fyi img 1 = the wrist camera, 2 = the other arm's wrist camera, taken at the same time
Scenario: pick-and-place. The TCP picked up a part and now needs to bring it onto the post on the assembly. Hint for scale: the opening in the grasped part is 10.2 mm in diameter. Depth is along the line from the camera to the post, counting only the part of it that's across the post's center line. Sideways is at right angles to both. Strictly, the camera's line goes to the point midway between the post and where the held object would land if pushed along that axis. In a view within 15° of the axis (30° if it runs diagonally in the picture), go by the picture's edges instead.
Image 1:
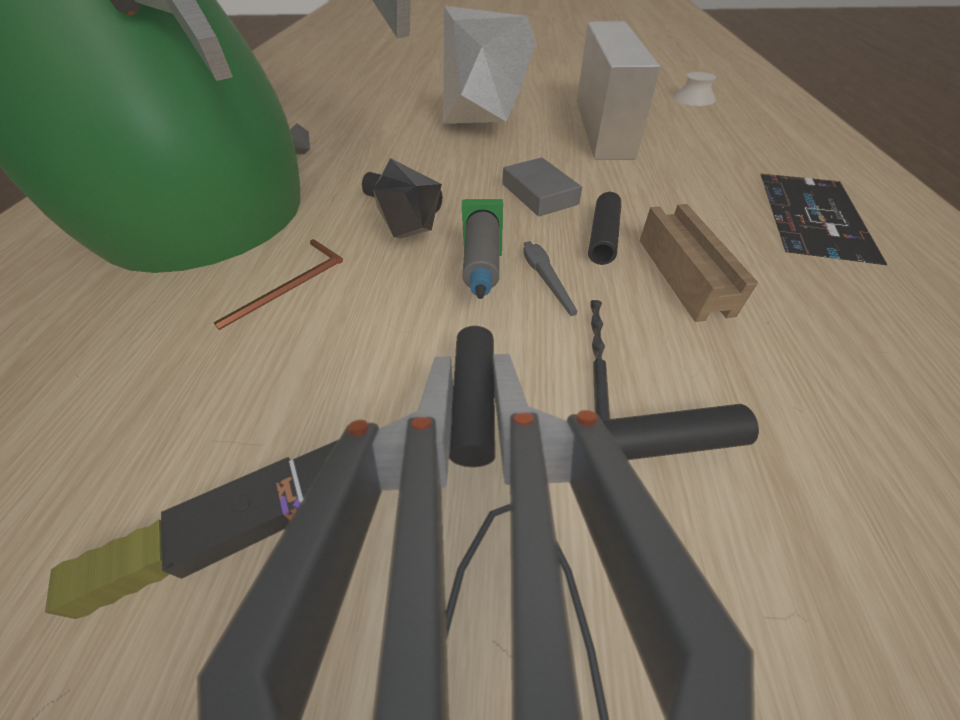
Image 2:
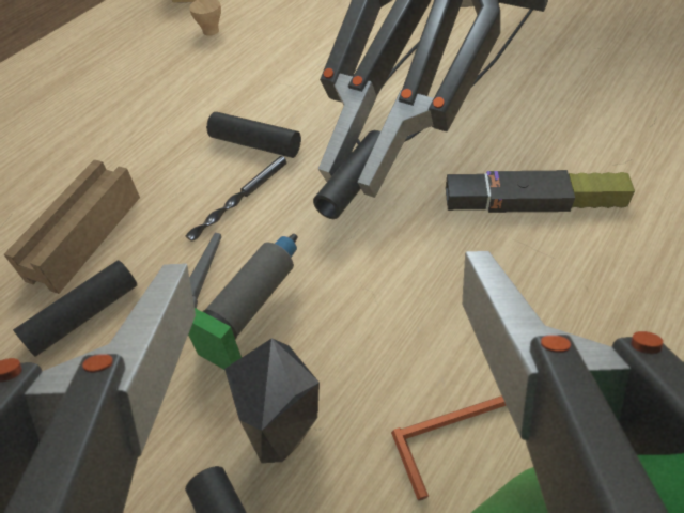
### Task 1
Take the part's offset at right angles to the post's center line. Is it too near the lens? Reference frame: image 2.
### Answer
No

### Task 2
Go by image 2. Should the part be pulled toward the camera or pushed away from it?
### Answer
pulled

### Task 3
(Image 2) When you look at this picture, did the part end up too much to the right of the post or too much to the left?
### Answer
right
